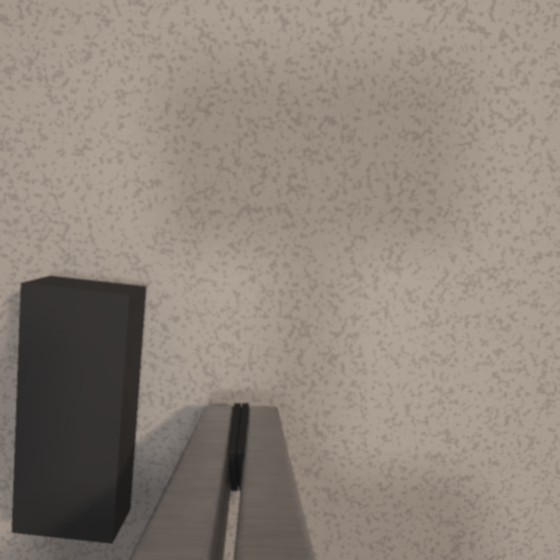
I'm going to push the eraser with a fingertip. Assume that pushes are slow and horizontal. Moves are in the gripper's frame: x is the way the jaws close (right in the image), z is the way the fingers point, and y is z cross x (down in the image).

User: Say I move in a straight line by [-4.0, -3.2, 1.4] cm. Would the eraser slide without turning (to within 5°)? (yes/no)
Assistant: no
